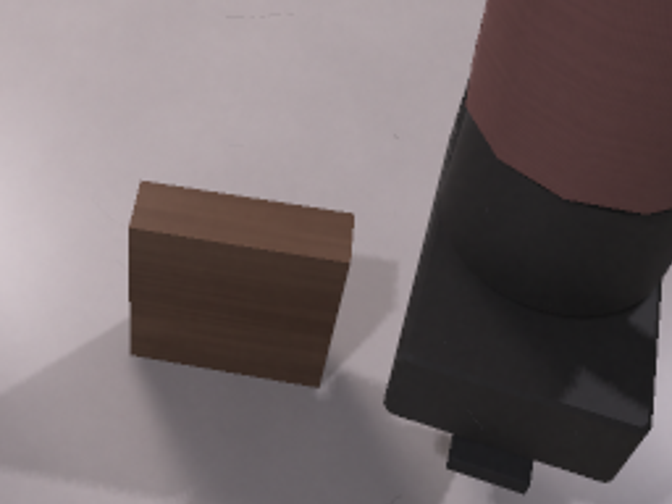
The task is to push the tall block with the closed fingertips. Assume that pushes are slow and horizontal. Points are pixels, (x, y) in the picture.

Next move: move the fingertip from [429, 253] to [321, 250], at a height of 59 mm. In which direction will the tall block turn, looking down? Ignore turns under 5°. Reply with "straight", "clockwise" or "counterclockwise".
straight
